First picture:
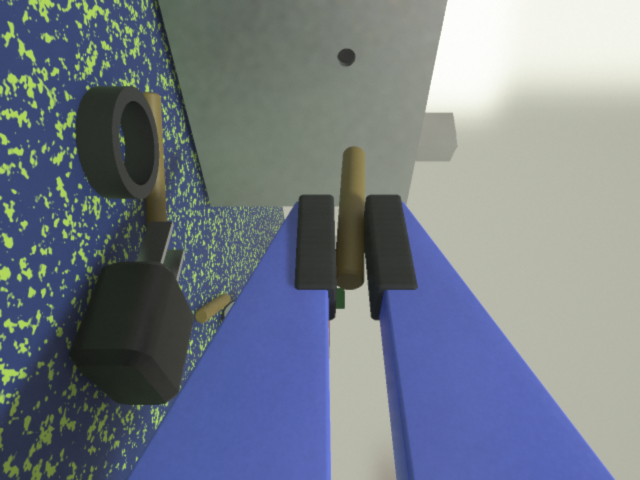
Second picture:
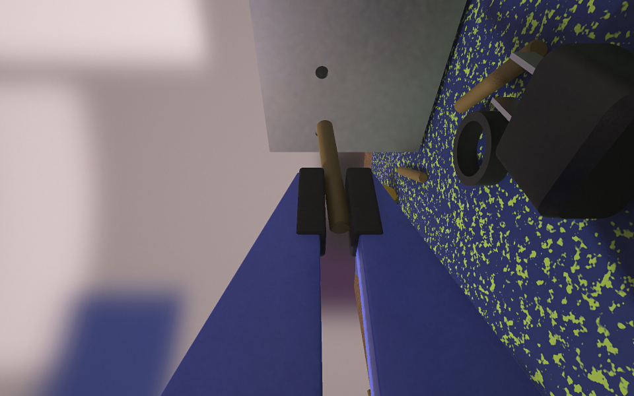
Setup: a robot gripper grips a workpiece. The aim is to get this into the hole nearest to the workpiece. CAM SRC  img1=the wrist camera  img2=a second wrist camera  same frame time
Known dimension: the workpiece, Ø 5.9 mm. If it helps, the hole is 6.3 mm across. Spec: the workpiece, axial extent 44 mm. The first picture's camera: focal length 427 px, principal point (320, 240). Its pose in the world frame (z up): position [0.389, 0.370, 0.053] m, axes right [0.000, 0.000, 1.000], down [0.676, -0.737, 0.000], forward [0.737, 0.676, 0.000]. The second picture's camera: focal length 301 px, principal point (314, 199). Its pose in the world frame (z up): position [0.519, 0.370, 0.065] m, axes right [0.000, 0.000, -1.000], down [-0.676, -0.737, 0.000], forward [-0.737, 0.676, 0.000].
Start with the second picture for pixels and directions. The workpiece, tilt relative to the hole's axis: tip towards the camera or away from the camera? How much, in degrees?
4° towards
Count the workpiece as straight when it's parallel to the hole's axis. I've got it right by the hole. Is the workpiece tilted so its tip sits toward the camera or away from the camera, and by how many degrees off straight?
Tip toward the camera, 4°
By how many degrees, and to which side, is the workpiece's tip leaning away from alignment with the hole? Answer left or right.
4 degrees, left
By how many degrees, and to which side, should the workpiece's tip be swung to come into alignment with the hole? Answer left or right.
4 degrees, right
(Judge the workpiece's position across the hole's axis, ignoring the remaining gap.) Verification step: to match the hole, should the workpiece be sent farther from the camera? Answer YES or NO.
YES
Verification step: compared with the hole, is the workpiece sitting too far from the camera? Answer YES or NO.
NO
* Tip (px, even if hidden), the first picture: (353, 154)
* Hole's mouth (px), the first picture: (346, 57)
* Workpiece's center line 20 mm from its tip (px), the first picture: (352, 201)
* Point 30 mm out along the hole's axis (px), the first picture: (350, 103)
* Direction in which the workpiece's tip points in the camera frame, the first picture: [0.08, -0.69, 0.72]
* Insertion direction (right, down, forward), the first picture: [0.00, -0.74, 0.68]
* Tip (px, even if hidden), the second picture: (324, 125)
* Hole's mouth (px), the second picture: (321, 72)
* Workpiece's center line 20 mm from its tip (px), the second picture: (330, 165)
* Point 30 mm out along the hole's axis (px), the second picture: (323, 105)
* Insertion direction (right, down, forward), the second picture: [0.00, -0.74, 0.68]
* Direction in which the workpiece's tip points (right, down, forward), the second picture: [-0.08, -0.78, 0.62]
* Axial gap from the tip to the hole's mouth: 50.2 mm
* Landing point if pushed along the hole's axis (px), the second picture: (321, 65)
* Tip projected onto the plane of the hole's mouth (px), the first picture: (346, 67)
